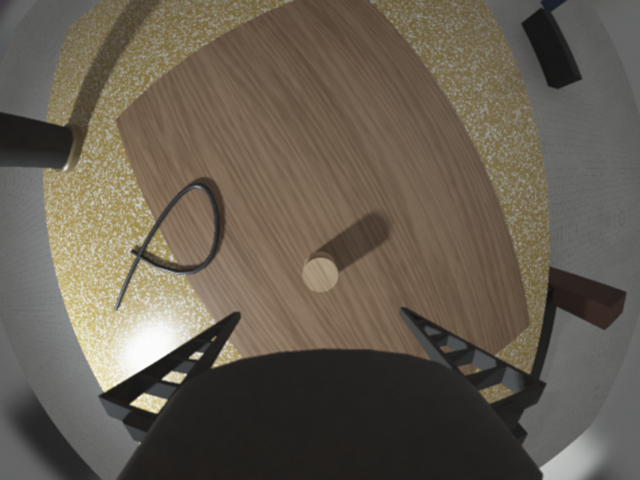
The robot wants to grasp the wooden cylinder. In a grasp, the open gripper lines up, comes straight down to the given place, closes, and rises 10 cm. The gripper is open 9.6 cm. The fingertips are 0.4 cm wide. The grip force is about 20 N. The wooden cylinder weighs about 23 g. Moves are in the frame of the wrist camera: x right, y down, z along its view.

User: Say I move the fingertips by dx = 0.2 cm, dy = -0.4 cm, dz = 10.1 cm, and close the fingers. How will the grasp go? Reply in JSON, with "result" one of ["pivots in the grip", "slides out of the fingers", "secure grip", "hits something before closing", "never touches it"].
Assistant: {"result": "never touches it"}

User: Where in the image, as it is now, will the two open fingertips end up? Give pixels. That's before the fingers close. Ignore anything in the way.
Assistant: (273, 281) and (370, 279)

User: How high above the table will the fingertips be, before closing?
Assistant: 4.7 cm

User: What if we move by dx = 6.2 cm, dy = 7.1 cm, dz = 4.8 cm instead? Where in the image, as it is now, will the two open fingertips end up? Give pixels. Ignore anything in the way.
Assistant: (337, 377) and (440, 364)

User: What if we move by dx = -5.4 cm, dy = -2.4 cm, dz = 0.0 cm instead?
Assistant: (164, 272) and (309, 273)

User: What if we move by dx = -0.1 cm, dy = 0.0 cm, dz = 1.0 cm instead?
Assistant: (244, 310) and (393, 306)

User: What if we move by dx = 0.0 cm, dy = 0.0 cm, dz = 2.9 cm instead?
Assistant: (252, 303) and (386, 299)
